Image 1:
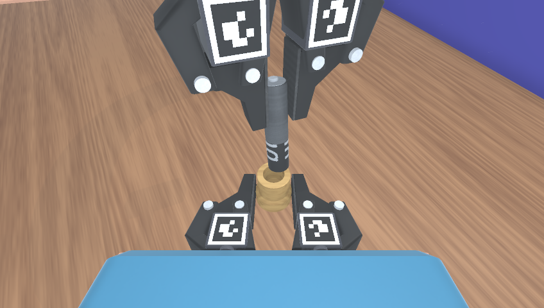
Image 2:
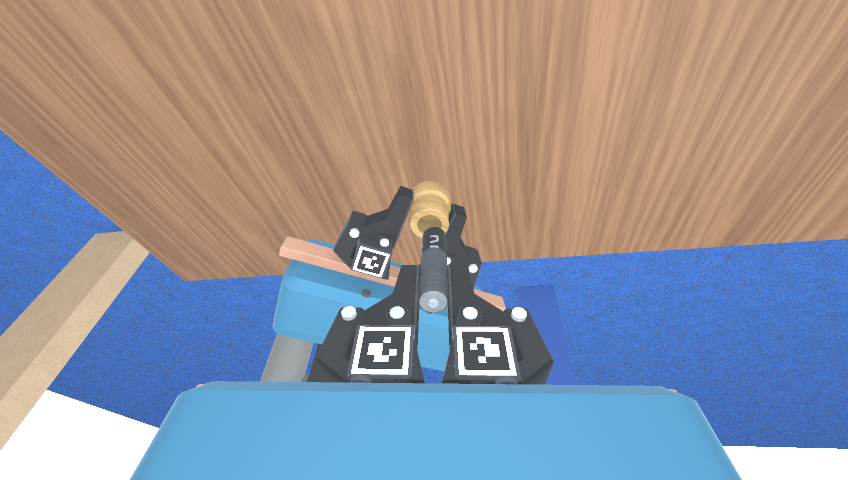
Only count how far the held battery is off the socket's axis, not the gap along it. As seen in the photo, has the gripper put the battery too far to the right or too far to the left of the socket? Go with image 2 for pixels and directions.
It has put it too far to the right.
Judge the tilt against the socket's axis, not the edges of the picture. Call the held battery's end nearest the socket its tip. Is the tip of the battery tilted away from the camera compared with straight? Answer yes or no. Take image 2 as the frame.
yes
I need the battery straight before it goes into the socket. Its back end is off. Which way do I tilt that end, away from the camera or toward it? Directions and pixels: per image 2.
Away from the camera.
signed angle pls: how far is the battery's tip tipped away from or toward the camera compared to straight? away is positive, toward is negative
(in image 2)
+8°
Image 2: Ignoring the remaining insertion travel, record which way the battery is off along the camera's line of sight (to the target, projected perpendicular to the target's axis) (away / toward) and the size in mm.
Away, 1.1 mm
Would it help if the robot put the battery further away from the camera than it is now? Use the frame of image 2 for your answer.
No
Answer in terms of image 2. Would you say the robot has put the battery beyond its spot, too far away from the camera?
Yes
